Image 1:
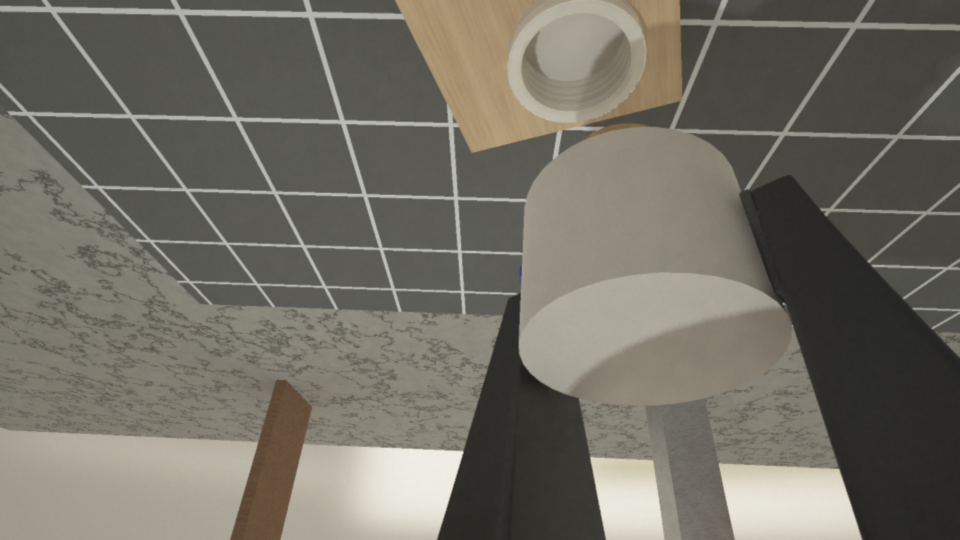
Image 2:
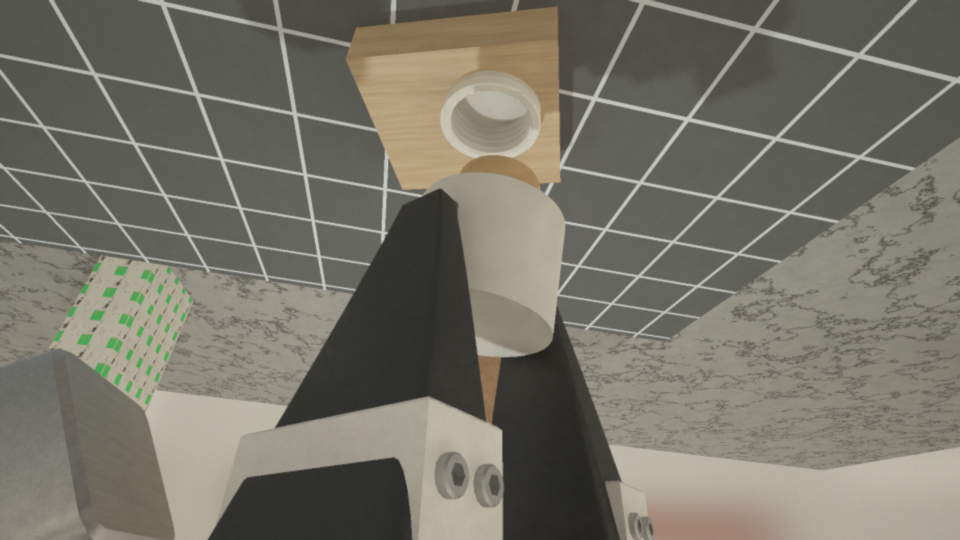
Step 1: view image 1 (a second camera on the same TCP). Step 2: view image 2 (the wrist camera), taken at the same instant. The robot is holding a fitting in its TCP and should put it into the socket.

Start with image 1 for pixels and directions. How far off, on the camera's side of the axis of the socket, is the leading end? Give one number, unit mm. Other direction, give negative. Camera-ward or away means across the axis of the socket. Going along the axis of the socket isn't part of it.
-5

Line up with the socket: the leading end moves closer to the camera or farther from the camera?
Closer

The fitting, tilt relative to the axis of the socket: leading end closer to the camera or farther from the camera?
Farther

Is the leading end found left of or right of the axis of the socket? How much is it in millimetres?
Right, 7 mm

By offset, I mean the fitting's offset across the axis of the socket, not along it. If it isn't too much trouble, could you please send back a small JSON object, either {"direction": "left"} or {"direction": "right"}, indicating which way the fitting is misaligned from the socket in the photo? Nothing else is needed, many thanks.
{"direction": "right"}

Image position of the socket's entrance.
[575, 69]

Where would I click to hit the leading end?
[619, 168]

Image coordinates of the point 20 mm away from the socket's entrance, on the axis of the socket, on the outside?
[581, 123]

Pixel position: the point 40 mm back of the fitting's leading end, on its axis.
[642, 326]

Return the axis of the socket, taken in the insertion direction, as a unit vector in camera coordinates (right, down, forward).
[0.05, -0.84, 0.55]

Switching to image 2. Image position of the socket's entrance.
[490, 126]

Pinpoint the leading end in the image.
[499, 182]

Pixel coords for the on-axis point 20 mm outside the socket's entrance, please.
[486, 171]

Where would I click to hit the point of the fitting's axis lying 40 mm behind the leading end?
[473, 307]

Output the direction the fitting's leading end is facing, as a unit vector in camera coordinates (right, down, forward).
[0.18, -0.86, 0.49]

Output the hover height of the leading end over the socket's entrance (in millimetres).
30 mm

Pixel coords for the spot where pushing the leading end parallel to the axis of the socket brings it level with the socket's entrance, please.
[504, 109]

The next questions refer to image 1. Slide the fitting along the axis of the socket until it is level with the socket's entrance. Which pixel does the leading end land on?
[605, 80]

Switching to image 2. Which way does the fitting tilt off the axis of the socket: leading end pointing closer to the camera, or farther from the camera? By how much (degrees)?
Closer, 1.4°

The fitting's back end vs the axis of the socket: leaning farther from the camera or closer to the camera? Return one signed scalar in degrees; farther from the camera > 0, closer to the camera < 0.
1.4
